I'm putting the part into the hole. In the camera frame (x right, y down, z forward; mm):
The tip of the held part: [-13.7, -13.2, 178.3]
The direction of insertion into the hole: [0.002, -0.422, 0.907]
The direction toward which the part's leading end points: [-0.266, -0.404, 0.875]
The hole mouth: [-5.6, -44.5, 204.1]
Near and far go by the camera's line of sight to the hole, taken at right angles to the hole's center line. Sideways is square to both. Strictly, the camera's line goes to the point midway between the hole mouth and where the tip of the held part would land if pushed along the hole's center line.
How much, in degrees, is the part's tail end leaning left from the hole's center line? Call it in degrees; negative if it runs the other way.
-15
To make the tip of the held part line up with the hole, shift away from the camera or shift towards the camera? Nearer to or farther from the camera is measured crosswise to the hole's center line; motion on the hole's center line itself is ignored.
towards
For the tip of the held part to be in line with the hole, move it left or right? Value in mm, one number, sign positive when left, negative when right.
-4.7
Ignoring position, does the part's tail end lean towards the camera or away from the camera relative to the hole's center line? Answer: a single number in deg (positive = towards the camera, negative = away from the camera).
3
